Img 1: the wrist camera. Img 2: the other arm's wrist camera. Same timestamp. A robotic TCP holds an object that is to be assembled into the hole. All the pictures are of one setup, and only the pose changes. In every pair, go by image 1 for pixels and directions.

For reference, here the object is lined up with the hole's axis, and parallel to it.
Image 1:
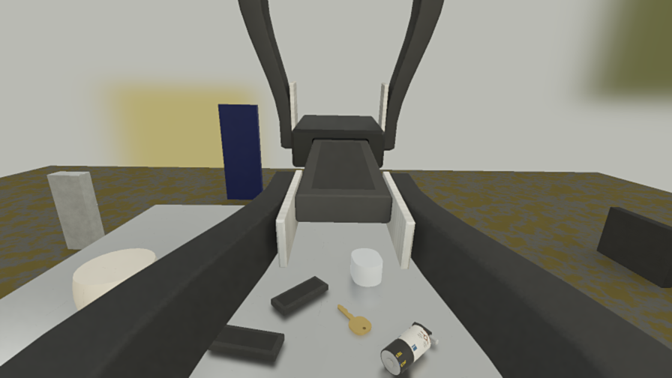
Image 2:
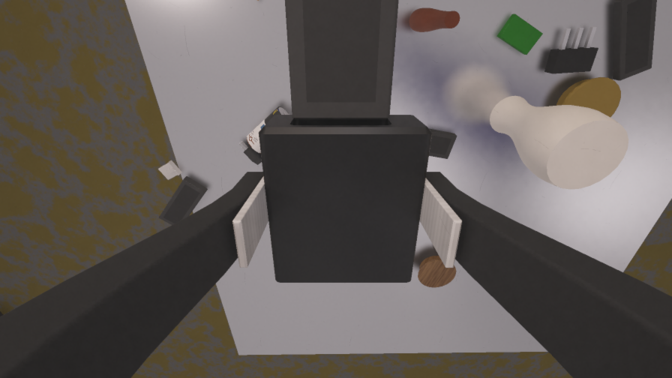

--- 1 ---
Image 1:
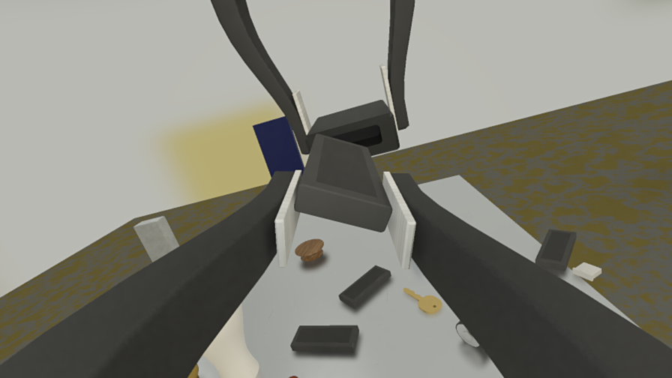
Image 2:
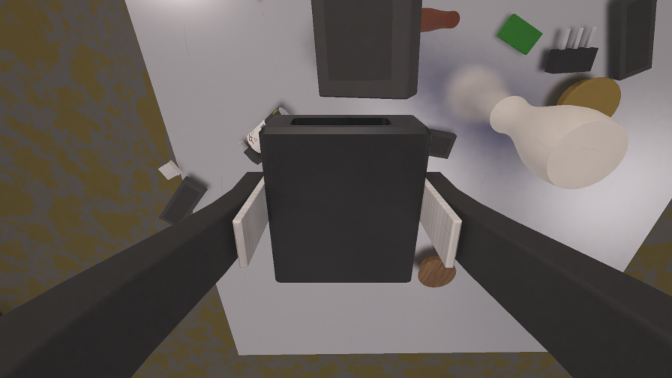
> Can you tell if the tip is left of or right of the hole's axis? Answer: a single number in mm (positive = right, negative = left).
-7

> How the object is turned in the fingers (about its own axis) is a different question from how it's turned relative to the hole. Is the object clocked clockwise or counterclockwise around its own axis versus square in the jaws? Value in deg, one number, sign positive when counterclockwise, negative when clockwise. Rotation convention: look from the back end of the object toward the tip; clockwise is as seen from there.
-15

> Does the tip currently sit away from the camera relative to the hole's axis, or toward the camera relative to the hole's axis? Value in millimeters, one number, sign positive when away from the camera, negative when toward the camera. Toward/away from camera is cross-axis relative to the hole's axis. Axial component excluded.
3
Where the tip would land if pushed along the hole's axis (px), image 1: (340, 144)
